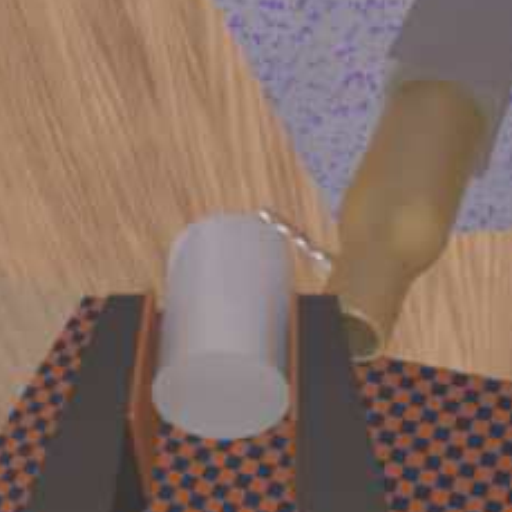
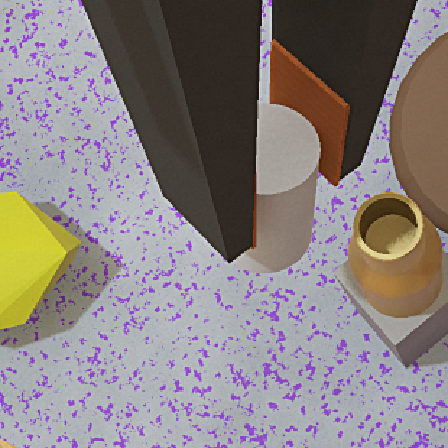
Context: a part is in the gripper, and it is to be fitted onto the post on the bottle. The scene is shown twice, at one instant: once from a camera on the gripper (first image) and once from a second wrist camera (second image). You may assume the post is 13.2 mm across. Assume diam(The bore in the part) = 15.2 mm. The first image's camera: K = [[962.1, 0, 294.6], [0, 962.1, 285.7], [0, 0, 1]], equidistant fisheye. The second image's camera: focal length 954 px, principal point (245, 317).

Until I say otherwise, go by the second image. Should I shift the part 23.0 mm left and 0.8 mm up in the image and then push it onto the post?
Not yet. That move goes the wrong way. Tilt the part's rear end 10° left and 18° down in the image, pivoting on its leading end. Move the part 23.0 mm right and 0.8 mm up in the image. Then push it straight on.
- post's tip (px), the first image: (347, 335)
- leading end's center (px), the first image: (230, 260)
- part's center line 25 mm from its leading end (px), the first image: (221, 388)
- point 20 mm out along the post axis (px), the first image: (303, 437)
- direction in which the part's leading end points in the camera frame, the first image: [0.00, -0.69, 0.72]
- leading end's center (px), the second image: (263, 232)
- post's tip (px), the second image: (388, 226)
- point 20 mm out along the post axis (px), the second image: (381, 199)
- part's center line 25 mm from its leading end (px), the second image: (265, 153)
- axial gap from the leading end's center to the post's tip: 3.3 mm
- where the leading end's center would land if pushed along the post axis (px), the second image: (266, 235)
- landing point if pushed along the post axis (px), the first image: (239, 244)

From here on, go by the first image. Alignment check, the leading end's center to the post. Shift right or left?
right

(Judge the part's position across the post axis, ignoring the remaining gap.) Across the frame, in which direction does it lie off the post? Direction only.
left
